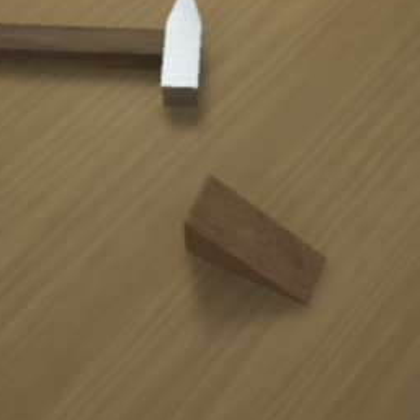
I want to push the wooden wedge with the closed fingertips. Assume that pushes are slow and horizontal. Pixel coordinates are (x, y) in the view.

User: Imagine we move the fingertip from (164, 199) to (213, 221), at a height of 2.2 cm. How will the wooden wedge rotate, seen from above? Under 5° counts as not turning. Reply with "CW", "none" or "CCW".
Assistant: none

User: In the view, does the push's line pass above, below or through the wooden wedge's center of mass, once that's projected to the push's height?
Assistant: Through it

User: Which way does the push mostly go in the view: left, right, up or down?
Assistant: right
